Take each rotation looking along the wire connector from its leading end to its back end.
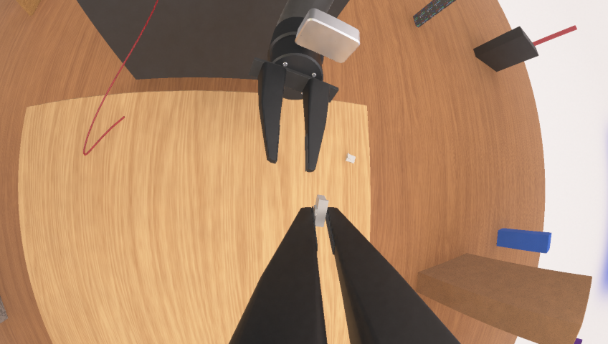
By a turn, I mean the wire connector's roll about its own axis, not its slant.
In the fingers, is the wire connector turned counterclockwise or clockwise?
counterclockwise
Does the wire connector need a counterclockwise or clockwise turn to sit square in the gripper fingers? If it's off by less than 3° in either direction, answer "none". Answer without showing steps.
clockwise
